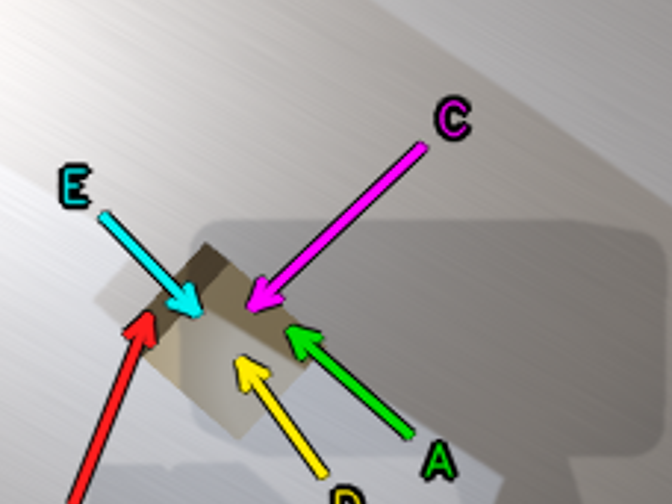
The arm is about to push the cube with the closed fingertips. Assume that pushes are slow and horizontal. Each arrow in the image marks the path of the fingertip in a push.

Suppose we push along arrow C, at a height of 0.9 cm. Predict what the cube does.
It slides along with almost no turn.
